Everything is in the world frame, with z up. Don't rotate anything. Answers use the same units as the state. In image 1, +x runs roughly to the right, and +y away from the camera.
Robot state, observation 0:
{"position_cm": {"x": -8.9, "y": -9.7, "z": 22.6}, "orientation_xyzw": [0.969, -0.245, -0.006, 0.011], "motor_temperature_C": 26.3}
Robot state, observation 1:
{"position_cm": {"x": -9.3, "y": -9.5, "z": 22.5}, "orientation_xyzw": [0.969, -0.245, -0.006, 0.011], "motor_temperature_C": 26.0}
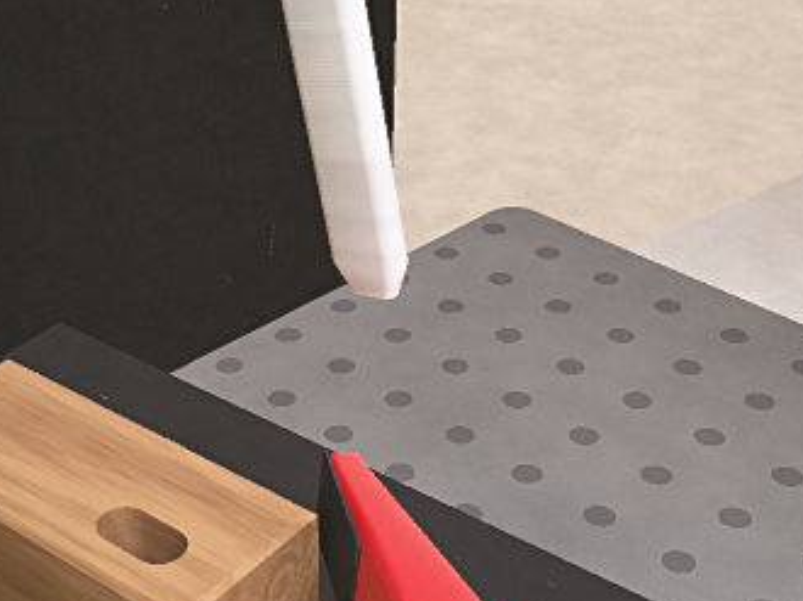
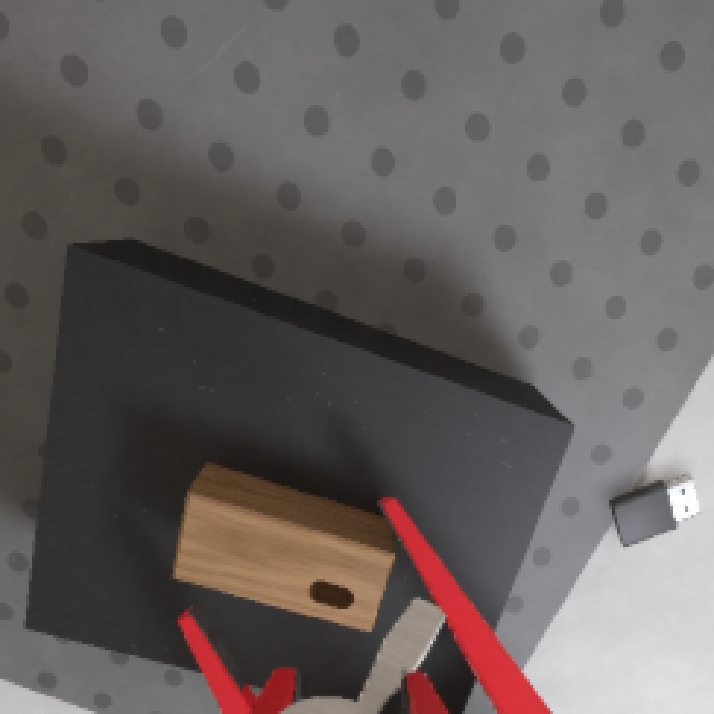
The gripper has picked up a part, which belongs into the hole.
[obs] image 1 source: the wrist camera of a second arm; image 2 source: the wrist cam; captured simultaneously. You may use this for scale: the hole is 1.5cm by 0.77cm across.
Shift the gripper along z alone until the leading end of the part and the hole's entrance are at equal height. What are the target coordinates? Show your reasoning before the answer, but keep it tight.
Now at {"x": -9.3, "y": -9.5, "z": 22.5}
Move by {"x": 0.0, "y": 0.0, "z": -3.8}
x: -9.3 + 0.0 = -9.3
y: -9.5 + 0.0 = -9.5
z: 22.5 - 3.8 = 18.7
Answer: {"x": -9.3, "y": -9.5, "z": 18.7}

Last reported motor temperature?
26.0 C

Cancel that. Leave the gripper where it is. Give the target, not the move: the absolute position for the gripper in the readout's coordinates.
{"x": -9.3, "y": -9.5, "z": 22.5}
